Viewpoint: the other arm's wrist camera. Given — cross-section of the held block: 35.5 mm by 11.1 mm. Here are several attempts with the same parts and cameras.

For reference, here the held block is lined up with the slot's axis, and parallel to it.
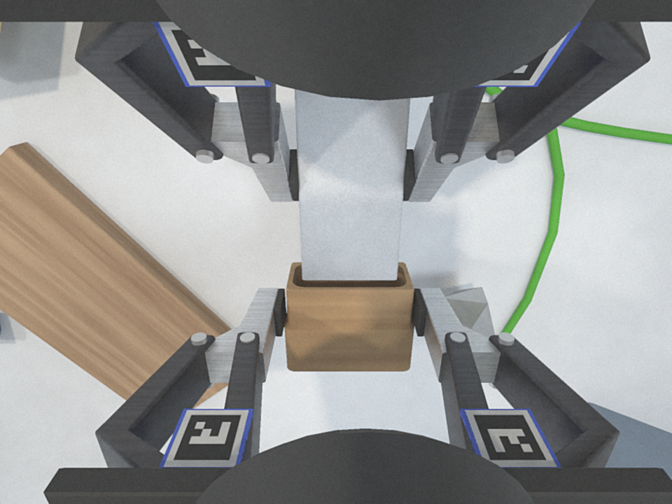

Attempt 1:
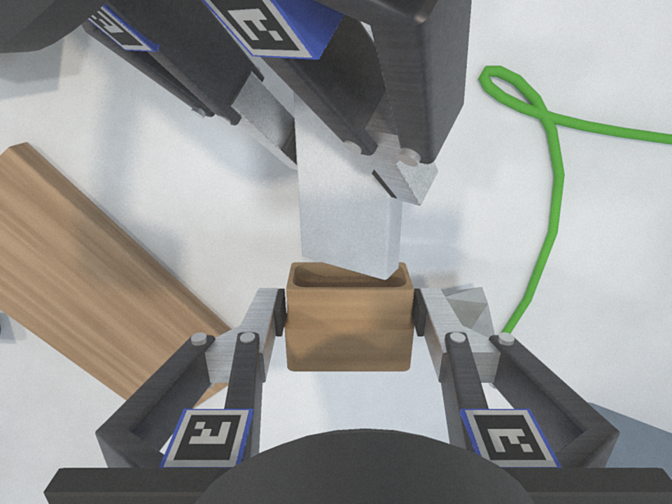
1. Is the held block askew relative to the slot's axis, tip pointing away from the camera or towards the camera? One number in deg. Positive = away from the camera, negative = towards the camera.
0
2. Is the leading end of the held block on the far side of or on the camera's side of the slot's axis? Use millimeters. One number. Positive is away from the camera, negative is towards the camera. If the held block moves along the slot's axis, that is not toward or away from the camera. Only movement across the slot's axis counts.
-4.8
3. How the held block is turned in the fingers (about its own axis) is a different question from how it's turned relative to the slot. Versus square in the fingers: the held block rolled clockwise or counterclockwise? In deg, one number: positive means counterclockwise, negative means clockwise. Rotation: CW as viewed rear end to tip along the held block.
+10
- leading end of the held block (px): [348, 261]
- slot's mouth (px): [349, 274]
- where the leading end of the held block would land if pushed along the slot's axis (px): [348, 281]

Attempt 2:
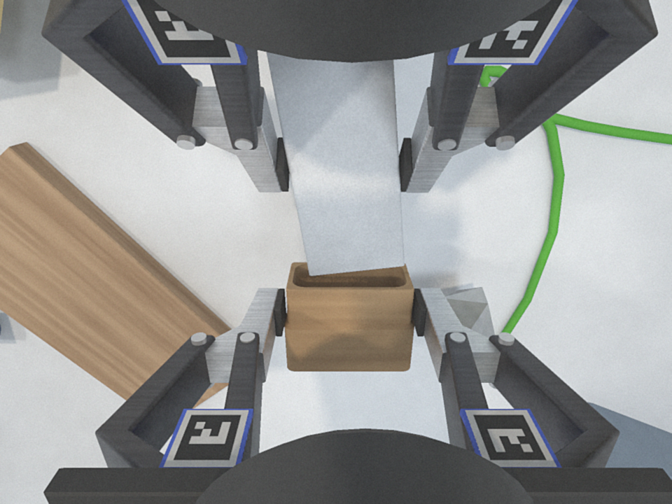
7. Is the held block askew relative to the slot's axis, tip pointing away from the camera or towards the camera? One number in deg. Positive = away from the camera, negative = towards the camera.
+4
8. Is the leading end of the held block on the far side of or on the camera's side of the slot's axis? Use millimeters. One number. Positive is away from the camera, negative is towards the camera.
+0.2
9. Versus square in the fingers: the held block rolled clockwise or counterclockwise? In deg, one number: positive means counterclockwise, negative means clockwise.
0
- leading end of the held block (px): [356, 263]
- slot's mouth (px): [349, 274]
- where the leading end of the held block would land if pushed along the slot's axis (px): [355, 274]

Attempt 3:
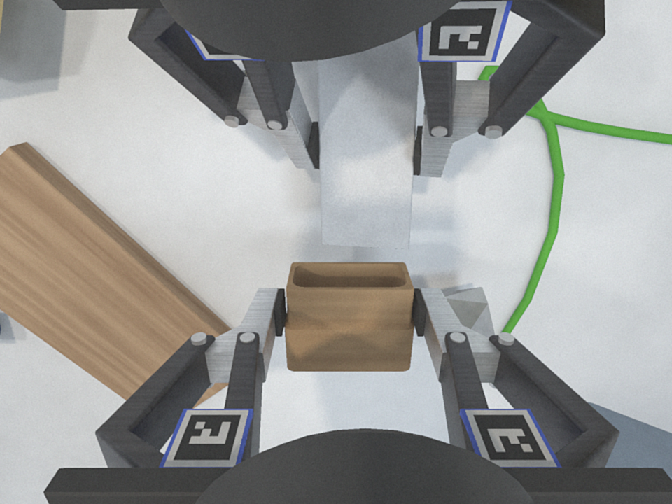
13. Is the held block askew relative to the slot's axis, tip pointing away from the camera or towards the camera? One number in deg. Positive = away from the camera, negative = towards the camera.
-6
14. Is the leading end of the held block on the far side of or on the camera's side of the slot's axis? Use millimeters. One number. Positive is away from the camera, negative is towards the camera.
+15.7
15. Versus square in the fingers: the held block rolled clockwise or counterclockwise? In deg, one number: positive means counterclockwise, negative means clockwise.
+2
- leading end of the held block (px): [365, 242]
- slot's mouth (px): [349, 274]
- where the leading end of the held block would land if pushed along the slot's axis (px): [365, 257]
